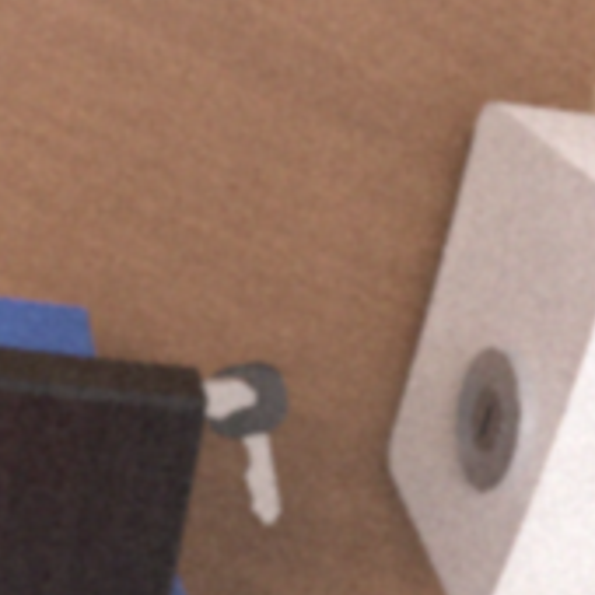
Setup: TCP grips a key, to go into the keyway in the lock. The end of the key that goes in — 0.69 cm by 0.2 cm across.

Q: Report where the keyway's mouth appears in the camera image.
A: (486, 419)
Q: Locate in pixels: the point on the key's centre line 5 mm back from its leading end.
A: (225, 398)
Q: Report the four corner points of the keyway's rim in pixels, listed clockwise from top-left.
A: (489, 400), (493, 406), (483, 438), (479, 432)
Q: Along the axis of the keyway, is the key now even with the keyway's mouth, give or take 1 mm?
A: No
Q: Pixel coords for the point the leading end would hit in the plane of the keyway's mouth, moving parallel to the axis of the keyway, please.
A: (492, 408)
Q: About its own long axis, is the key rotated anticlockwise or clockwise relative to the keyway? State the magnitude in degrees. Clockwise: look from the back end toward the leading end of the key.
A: Hard to tell from this view: probably between 13 degrees clockwise and 29 degrees anticlockwise. A closer look or another angle would help.
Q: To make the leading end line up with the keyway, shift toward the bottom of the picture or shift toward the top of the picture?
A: Down
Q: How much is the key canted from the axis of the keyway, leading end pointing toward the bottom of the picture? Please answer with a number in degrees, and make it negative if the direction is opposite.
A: -8
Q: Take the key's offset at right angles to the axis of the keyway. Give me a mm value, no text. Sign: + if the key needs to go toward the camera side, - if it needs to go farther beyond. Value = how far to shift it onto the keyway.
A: -2.3
